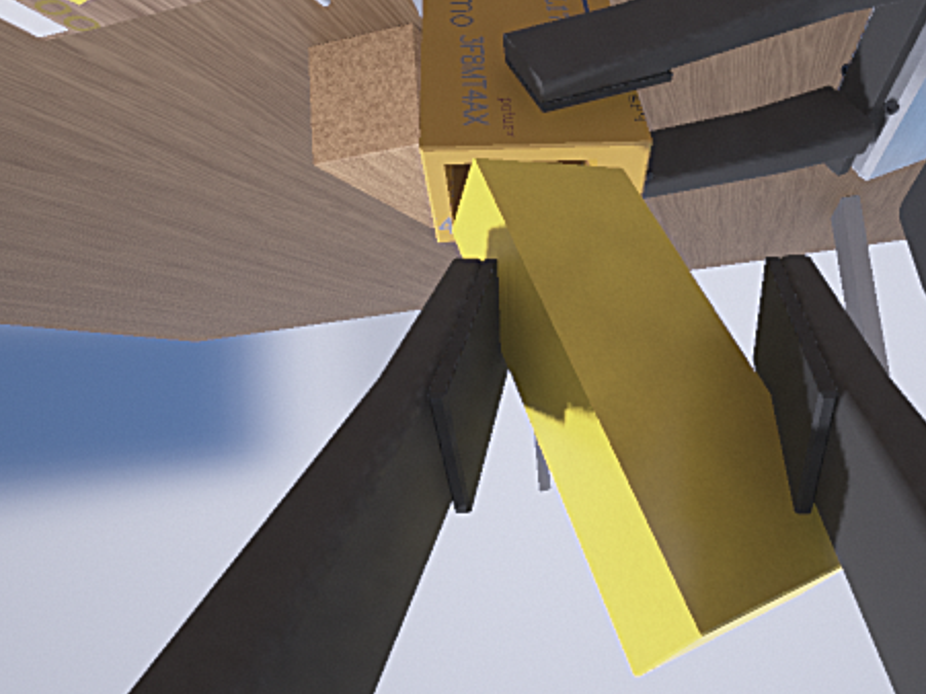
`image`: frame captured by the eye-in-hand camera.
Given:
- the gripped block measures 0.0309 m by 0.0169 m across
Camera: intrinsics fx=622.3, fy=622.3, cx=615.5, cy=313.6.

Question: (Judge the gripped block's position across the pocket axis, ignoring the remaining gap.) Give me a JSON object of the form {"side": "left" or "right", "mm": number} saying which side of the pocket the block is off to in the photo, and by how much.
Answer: {"side": "right", "mm": 3.1}
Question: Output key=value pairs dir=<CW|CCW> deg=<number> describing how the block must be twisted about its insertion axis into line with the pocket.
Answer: dir=CCW deg=19
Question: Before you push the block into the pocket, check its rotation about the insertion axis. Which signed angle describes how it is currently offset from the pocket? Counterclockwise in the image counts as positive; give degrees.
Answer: -19°
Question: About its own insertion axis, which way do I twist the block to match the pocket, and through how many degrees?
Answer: Counterclockwise, through 19 degrees.
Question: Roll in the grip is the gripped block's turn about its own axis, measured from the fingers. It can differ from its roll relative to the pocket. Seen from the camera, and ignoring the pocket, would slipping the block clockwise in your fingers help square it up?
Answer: No
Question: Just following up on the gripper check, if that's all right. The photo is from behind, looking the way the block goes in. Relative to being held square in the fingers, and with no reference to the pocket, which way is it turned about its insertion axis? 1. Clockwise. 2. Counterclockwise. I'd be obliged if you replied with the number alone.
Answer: 1
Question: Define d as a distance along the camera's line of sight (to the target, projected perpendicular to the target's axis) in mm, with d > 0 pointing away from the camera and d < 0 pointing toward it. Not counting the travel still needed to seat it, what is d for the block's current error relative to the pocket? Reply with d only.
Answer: -13.8
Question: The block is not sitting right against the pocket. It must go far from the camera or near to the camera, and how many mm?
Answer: Far from the camera, by 13.8 mm.
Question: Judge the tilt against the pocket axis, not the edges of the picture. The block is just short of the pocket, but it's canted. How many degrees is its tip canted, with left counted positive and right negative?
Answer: +15°
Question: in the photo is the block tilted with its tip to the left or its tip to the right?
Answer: left
